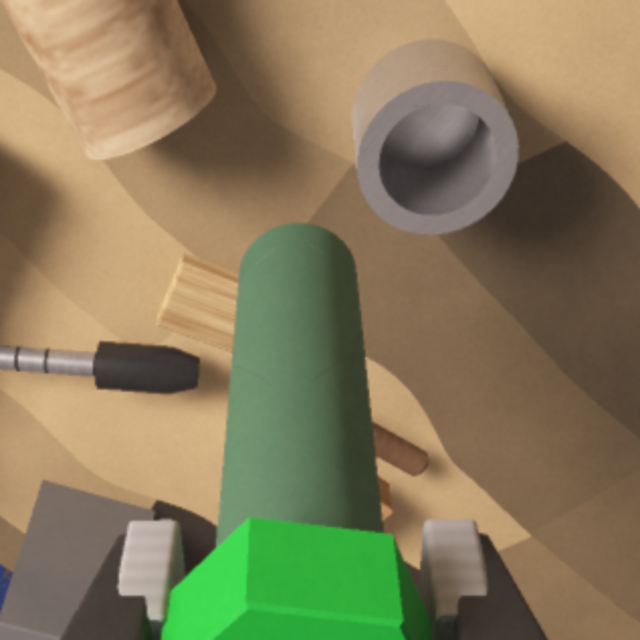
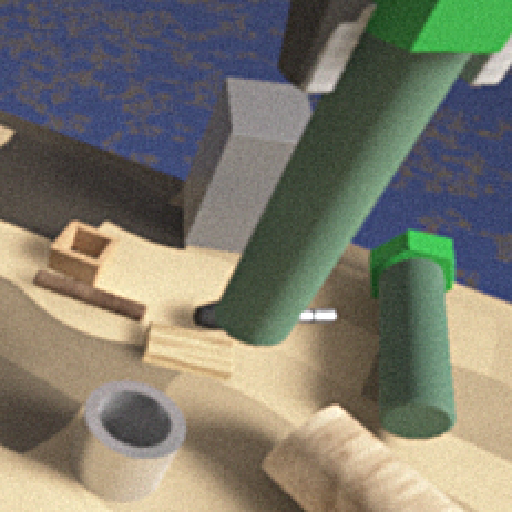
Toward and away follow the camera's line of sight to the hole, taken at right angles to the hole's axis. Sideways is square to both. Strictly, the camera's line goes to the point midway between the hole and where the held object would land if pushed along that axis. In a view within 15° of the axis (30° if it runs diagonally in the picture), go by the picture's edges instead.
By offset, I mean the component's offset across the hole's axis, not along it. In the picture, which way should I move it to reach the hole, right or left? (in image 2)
left

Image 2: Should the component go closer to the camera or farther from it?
Closer

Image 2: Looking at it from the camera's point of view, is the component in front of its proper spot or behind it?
behind
